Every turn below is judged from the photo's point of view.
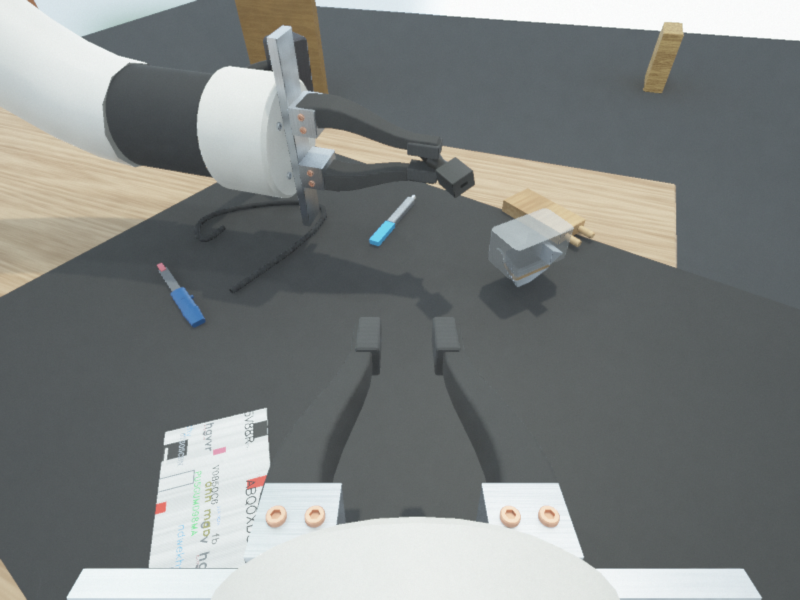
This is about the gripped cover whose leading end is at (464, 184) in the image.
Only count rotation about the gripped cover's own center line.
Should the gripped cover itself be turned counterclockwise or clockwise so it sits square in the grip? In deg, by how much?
18° clockwise
